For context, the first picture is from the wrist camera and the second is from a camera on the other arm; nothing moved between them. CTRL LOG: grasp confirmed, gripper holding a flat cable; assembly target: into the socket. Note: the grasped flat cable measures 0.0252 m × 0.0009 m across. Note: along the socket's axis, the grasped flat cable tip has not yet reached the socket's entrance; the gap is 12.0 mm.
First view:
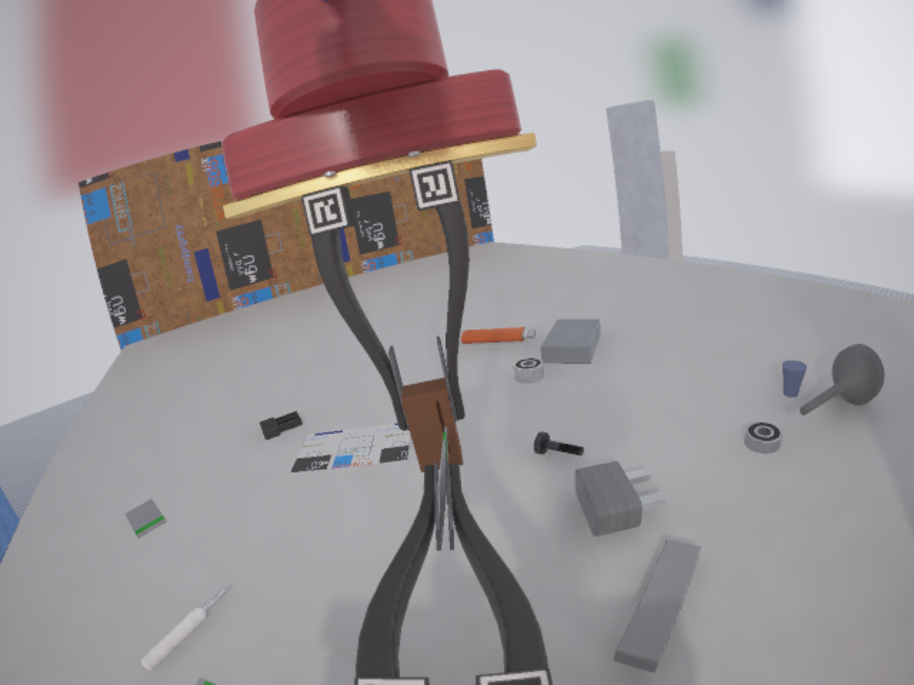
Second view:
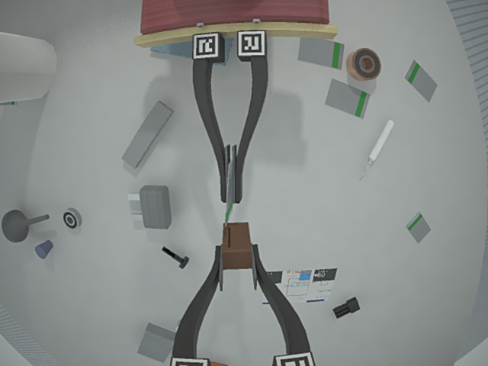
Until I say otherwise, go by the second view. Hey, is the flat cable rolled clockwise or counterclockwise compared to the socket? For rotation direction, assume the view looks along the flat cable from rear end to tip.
clockwise

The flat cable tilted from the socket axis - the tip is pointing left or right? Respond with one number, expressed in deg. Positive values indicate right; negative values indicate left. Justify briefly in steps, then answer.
Tip at [228, 217]
30 mm back along its center line: [231, 176]
If it were straight, that would be at [227, 177]
The difference has a component of 4.4 px right
At about 1.54 px/mm, that's 4.4 / 1.54 = 2.9 mm
Its rear end leans asin(2.9 / 30) = 6° that way, so its tip points left
Answer: -6

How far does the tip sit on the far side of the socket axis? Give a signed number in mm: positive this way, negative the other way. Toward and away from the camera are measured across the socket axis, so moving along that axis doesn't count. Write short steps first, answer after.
The second view: tip at [228, 217], socket at [229, 236]
The first view: tip at [446, 453], socket at [443, 428]
Let g be the gap along the axis, d the offset away from the second view's camera, and s the offset to the right in the second view
s ≈ 0.5 mm
In the second view it looks 13.2 mm out along the axis: 0.84 g + 0.55 d = 13.2
In the first view it looks 10.5 mm out along the axis: 0.45 g + 0.88 d + 0.16 s = 10.5
Solving: g = 12.0 mm, d = 5.7 mm
Answer: 5.7
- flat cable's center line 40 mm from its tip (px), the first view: [440, 514]
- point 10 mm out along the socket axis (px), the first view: [444, 439]
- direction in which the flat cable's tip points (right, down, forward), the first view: [0.04, -0.31, 0.95]
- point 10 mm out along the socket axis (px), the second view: [228, 224]
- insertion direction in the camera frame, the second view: [0.02, 0.93, 0.36]
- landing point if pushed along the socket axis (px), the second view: [229, 232]
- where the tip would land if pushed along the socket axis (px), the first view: [445, 439]

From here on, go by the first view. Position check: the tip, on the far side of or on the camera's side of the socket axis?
far side

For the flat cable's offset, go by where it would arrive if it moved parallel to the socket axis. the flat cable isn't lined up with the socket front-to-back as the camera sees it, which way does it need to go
forward, toward the camera
